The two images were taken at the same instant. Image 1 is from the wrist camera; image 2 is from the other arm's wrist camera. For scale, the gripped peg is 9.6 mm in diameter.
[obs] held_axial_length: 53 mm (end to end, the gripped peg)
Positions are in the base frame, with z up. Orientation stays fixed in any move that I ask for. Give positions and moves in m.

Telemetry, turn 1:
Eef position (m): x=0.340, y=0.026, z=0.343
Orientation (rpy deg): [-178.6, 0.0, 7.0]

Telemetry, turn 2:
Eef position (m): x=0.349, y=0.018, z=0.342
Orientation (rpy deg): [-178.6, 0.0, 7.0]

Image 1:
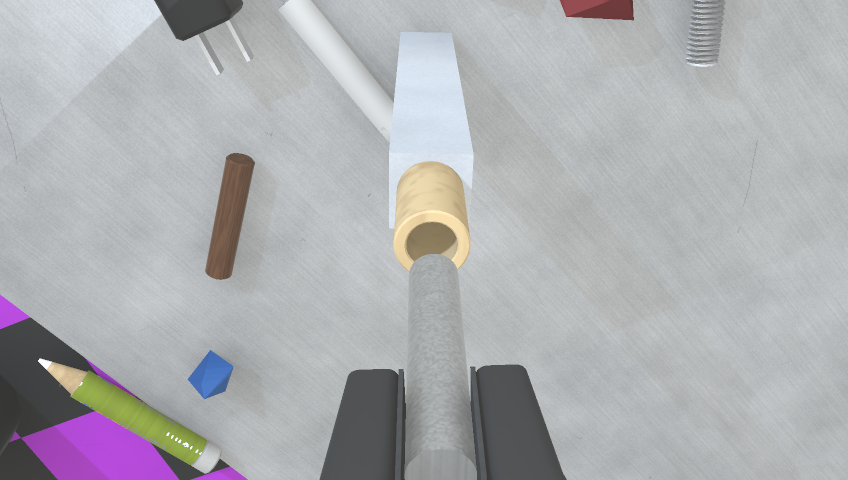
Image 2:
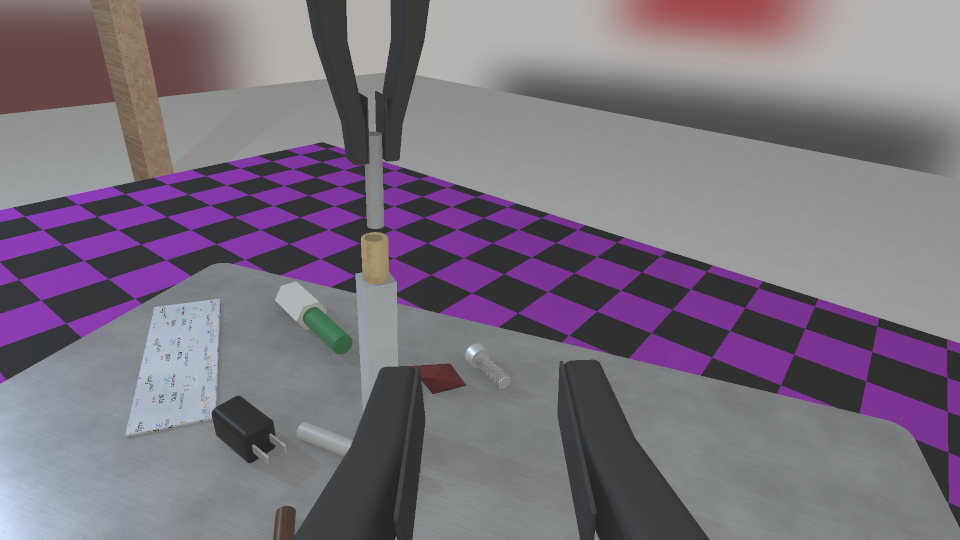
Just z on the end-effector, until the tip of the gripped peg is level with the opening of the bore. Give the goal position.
x=0.349, y=0.018, z=0.334
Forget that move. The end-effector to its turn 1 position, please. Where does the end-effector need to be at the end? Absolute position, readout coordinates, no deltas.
x=0.340, y=0.026, z=0.343
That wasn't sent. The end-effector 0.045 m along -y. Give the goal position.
x=0.349, y=-0.027, z=0.342
